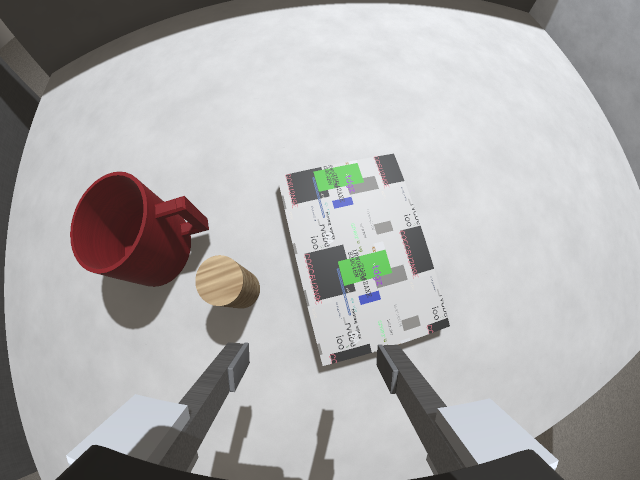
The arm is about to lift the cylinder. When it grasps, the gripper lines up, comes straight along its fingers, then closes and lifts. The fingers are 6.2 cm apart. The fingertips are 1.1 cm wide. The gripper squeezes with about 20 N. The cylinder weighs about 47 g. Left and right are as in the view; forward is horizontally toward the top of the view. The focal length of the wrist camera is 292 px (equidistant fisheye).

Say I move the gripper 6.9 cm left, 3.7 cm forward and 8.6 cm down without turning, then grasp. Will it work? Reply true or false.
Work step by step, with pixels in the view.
Open fingertips: [191, 288] and [264, 292]
Their height above the table: 5.0 cm
Way in: clear.
The fingers overlap it by 2.3 cm from their tips.
Width at the pads: 3.7 cm
Once gripped, the pads press on it about 5° from head-on.
Weight: about 47 g
Center of mass: [231, 285]
The pads can hold that.
Answer: true
